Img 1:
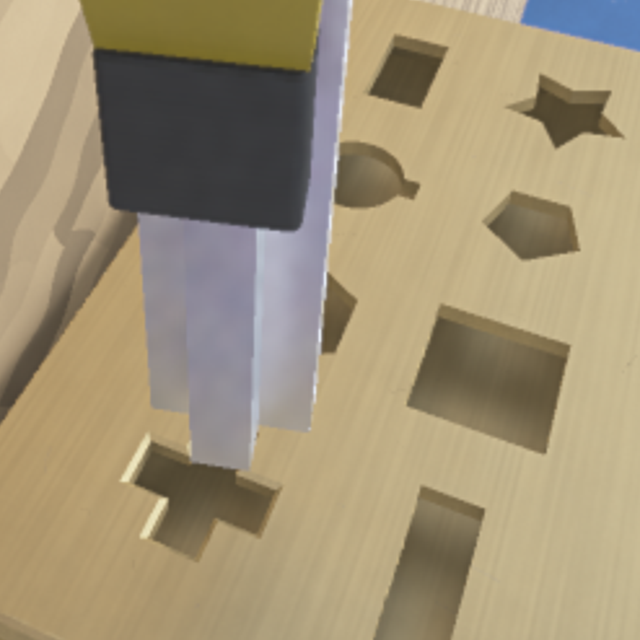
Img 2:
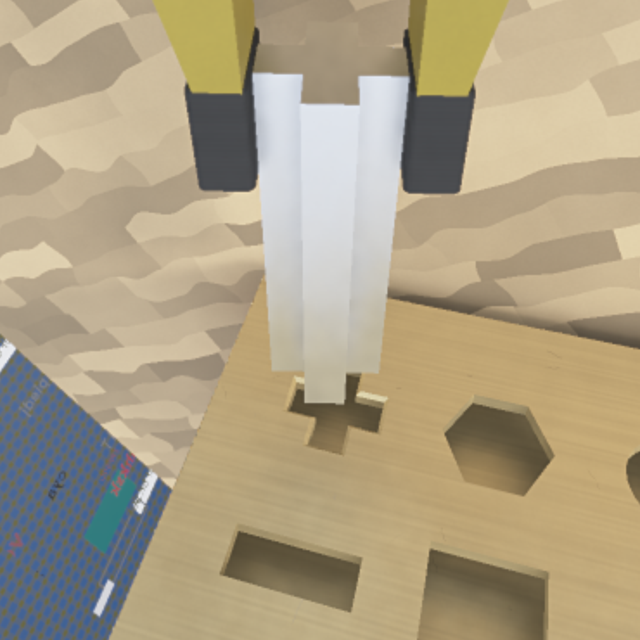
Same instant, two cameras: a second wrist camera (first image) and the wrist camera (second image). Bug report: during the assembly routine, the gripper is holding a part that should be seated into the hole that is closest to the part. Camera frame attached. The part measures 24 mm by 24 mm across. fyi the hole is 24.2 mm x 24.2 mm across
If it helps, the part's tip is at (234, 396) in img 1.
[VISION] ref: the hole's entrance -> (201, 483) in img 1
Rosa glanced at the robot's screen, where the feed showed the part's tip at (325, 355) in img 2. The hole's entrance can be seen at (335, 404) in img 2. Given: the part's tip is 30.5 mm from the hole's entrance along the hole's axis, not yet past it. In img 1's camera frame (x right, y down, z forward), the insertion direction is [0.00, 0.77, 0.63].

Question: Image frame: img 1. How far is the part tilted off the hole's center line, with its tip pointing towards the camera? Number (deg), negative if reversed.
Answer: 0.5

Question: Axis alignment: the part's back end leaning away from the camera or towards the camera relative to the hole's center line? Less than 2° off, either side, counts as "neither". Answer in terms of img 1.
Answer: neither

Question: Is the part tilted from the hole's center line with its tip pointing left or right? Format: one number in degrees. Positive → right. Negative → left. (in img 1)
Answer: -0.3

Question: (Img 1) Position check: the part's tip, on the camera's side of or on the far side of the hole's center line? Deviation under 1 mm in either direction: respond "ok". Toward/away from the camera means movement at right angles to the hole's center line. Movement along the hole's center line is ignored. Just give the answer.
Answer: Camera's side

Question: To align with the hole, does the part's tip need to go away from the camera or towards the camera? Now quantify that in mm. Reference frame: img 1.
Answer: Away, 3.8 mm

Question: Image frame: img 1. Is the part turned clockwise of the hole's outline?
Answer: No.

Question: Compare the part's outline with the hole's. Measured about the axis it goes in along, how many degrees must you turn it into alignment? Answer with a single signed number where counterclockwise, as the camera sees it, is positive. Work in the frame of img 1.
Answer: -13.4 degrees

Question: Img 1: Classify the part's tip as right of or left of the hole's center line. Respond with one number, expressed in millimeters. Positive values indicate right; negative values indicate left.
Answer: 5.5

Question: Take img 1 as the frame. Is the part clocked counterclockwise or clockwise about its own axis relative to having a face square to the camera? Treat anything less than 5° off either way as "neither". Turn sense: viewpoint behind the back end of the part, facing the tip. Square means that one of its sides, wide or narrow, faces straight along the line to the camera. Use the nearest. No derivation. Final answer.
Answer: Clockwise

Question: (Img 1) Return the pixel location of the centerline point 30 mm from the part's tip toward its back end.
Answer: (236, 262)

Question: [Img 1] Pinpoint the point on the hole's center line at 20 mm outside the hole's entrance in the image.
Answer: (199, 415)

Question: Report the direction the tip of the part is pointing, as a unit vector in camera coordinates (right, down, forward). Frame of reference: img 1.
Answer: [-0.01, 0.78, 0.63]

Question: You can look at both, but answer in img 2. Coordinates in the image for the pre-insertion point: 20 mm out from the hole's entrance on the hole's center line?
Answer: (336, 359)

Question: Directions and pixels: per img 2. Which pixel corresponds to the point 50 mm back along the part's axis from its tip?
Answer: (328, 195)

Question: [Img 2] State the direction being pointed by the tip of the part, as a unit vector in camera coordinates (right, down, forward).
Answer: [-0.01, 0.77, 0.64]

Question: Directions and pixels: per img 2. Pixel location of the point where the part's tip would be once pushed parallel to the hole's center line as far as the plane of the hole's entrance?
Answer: (325, 426)

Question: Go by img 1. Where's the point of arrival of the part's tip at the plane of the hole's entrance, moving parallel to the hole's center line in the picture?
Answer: (234, 502)

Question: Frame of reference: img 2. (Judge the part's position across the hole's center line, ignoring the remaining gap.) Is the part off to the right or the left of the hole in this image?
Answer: The left

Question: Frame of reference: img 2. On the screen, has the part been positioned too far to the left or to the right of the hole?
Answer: It has been positioned too far to the left.
